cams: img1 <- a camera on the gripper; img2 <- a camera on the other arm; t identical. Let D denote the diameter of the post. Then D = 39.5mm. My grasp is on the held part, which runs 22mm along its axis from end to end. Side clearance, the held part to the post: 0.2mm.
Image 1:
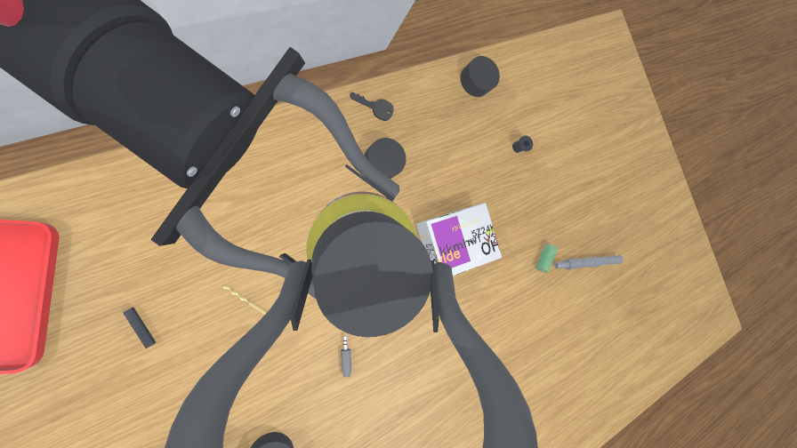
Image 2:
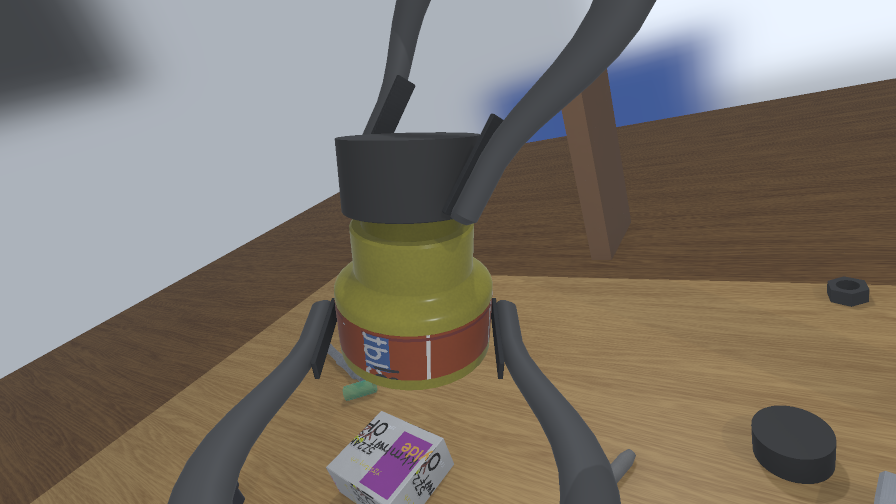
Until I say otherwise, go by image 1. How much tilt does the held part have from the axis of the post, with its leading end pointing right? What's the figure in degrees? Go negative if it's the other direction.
-8

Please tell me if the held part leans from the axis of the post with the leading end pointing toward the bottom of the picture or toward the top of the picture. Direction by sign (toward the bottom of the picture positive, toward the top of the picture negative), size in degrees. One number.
-4

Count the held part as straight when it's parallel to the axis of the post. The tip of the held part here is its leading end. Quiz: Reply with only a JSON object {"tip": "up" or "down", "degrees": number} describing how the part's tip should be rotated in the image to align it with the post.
{"tip": "down", "degrees": 4}
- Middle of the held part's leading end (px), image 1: (365, 262)
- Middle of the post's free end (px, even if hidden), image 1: (364, 260)
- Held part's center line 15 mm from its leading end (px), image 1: (372, 274)
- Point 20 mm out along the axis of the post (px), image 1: (366, 272)
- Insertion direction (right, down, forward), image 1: [-0.12, -0.12, 0.99]
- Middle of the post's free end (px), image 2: (412, 220)
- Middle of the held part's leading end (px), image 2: (411, 207)
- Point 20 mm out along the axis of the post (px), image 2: (410, 158)
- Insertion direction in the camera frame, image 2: [-0.01, 0.90, 0.44]
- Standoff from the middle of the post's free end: 4 mm
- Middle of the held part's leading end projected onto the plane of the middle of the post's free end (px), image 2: (412, 220)
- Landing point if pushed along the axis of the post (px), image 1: (364, 260)
